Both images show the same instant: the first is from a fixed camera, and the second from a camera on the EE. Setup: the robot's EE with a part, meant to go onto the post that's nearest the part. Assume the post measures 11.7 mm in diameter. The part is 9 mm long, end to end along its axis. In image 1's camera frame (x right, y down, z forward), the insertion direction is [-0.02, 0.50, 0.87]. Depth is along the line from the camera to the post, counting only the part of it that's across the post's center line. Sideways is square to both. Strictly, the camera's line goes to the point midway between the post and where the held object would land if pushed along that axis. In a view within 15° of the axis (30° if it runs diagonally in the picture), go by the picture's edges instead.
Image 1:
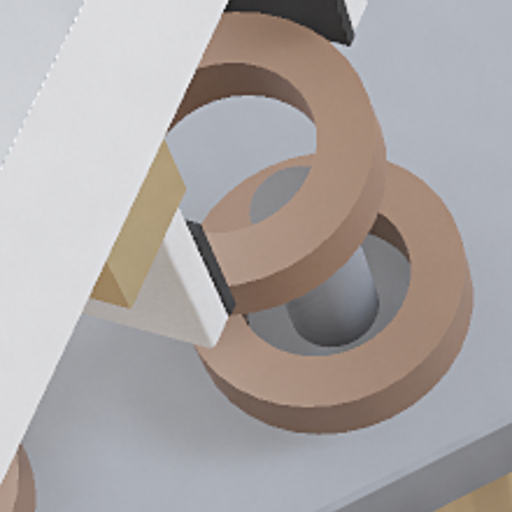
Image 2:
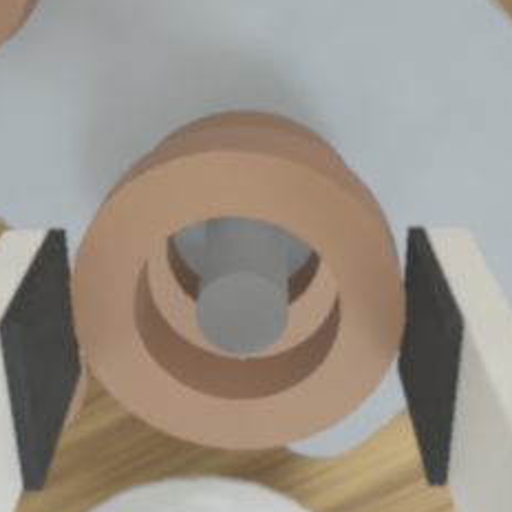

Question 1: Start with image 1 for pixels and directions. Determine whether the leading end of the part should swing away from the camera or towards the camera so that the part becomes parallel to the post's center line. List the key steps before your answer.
Leading end at (238, 178)
10 mm back along its center line: (221, 144)
If it were straight, that would be at (223, 139)
The difference has a component of 3.1 px towards the camera
At about 7.15 px/mm, that's 3.1 / 7.15 = 0.4 mm
Its tail end leans asin(0.4 / 10) = 2° that way, so its leading end points away from the camera
So: Towards

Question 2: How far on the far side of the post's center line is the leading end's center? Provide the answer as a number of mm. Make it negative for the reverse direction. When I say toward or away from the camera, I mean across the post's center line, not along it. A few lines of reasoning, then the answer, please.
Image 1: leading end at (238, 178), post at (297, 207)
Image 2: leading end at (243, 275), post at (242, 314)
Let g be the gap along the axis, d the offset away from image 1's camera, and s the offset to the right in image 1
s ≈ -5.2 mm
In image 1 it looks 5.9 mm out along the axis: 0.49 g + 0.87 d + 0.01 s = 5.9
In image 2 it looks -4.6 mm out along the axis: 0.48 g - 0.6 d + 0.64 s = -4.6
Solving: g = 3.5 mm, d = 4.9 mm
So: 4.9

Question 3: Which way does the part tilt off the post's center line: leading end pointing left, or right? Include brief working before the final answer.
Leading end at (238, 178)
10 mm back along its center line: (221, 144)
If it were straight, that would be at (223, 139)
The difference has a component of 3.6 px left
At about 8.53 px/mm, that's 3.6 / 8.53 = 0.4 mm
Its tail end leans asin(0.4 / 10) = 2° that way, so its leading end points right
So: Right
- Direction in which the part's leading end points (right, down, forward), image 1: [0.00, 0.45, 0.89]
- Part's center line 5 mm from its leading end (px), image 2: (239, 295)
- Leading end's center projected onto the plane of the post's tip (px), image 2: (243, 263)
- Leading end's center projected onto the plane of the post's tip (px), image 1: (244, 191)
